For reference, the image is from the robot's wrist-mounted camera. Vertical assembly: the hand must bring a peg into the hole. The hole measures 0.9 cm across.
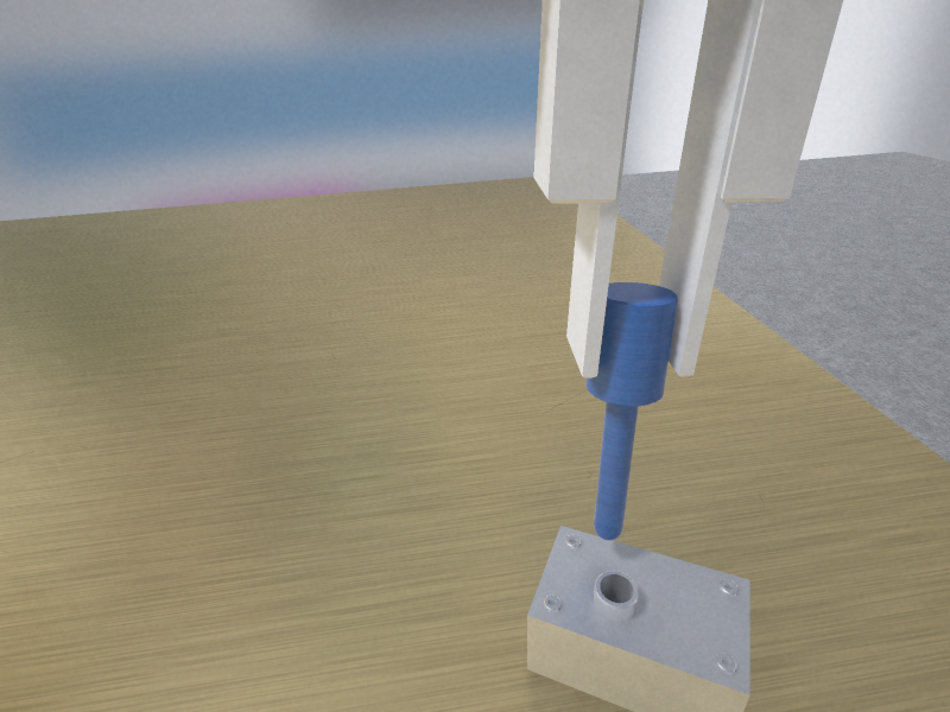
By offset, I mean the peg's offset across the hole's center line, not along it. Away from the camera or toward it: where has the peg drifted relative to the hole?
Away from it
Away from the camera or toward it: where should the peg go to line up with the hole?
Toward it
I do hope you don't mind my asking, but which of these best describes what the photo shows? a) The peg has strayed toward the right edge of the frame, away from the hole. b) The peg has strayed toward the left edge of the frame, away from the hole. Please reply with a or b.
b
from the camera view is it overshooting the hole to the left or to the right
to the left
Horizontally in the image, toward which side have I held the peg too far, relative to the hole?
The left.
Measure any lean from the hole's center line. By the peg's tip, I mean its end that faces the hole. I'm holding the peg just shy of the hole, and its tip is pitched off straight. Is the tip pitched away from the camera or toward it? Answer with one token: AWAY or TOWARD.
TOWARD
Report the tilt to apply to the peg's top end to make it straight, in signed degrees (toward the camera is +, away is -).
+9°
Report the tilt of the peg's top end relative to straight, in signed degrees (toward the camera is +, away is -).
-9°
